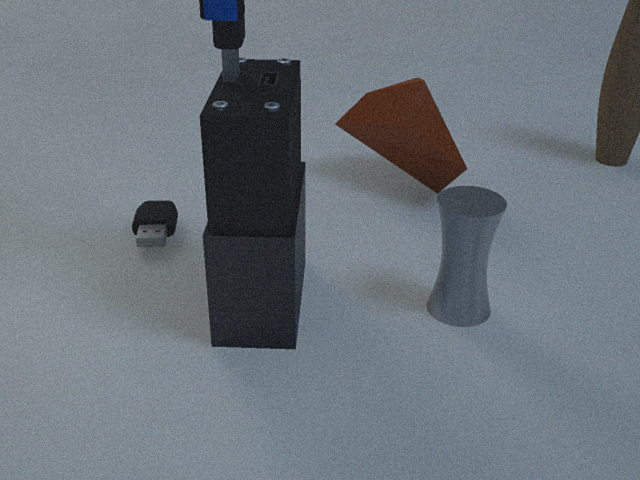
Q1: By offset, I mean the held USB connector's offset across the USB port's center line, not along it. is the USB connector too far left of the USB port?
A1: yes

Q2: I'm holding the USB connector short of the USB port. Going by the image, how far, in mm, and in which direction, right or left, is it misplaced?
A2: 12 mm, left

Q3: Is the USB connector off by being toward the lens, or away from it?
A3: Away from the lens, 2 mm.

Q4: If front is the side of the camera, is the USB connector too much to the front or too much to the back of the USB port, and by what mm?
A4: Too much to the back, 2 mm.
